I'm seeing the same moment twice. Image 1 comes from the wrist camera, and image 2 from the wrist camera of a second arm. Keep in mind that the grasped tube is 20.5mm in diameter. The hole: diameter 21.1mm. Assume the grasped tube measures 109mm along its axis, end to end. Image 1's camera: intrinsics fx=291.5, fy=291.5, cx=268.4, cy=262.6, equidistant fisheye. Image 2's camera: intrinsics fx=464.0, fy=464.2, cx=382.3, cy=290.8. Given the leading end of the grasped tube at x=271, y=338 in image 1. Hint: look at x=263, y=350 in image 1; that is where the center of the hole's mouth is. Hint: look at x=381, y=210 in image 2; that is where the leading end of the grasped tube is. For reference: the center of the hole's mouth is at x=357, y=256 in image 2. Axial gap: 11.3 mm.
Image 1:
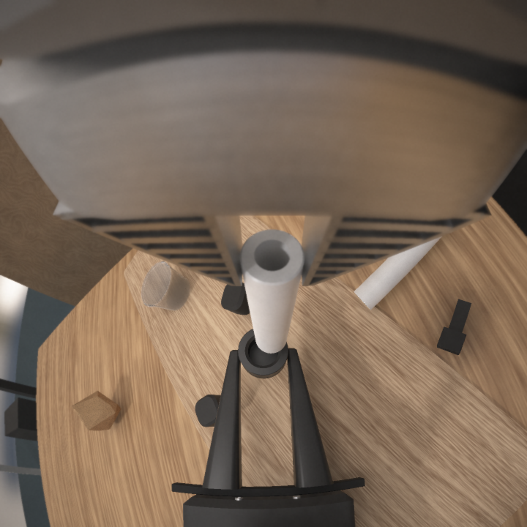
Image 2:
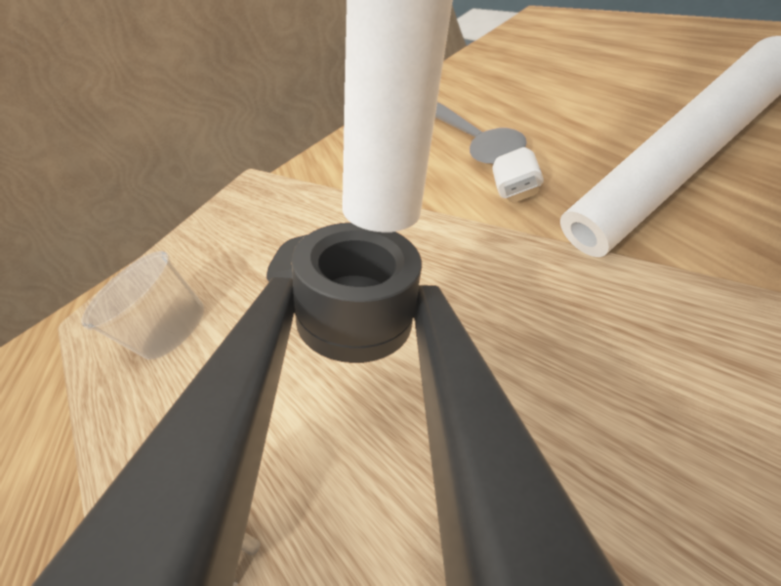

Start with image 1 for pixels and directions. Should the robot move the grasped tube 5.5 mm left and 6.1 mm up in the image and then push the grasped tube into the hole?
Not yet. That move goes the wrong way. Shift the grasped tube 5.5 mm left and 6.1 mm down in the image. Then push it straight in.
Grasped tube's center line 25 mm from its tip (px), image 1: x=271, y=328
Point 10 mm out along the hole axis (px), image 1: x=262, y=347
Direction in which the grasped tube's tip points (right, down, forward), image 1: [0.00, 0.48, 0.88]
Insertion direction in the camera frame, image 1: [0.00, 0.48, 0.88]
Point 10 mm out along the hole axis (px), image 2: x=359, y=225
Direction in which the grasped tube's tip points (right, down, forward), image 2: [-0.08, 0.75, 0.65]
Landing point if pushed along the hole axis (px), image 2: x=378, y=245
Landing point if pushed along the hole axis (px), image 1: x=271, y=342
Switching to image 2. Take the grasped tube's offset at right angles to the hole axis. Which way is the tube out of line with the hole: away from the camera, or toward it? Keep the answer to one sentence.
It is out of line away from the camera.
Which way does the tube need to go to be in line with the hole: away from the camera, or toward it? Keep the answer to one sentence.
It needs to go toward the camera.
